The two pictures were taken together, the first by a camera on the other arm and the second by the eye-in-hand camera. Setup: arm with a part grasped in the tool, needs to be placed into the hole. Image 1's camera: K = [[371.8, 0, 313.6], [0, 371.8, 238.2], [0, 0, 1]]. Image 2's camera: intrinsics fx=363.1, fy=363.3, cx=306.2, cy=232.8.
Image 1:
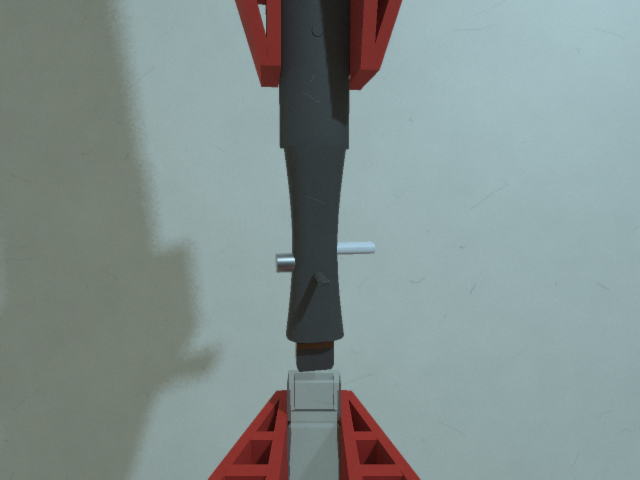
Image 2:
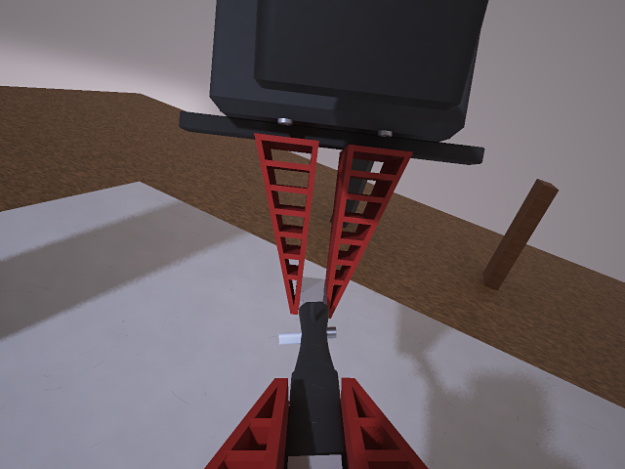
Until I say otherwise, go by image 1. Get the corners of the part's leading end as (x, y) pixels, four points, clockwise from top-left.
(298, 367), (329, 365), (331, 369), (299, 372)
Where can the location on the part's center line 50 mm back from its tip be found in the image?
(314, 76)
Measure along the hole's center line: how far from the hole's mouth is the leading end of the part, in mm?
3.3 mm
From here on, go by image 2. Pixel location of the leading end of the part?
(313, 303)
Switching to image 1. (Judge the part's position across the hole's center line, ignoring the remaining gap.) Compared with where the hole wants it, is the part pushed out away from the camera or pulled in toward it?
Pulled in
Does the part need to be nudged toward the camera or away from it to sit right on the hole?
Away from it
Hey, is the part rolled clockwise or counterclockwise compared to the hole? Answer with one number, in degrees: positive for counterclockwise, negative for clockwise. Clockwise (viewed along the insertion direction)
9.8
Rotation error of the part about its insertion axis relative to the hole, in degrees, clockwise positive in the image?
-9.8
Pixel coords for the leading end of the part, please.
(314, 368)
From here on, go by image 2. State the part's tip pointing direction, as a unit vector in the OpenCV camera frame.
[0.01, -0.27, 0.96]
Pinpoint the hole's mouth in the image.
(312, 308)
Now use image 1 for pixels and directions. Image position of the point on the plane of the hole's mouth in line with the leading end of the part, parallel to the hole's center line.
(314, 386)
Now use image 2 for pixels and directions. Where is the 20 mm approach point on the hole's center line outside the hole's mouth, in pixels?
(313, 338)
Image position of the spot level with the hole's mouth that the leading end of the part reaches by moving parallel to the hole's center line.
(313, 299)
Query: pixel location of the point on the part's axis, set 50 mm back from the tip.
(315, 407)
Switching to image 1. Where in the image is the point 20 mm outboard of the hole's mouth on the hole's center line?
(314, 273)
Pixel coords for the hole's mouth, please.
(314, 376)
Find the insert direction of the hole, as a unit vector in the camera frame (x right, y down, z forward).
[0.00, 0.99, 0.13]
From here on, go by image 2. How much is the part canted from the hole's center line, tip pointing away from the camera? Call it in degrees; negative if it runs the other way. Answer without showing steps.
0.0
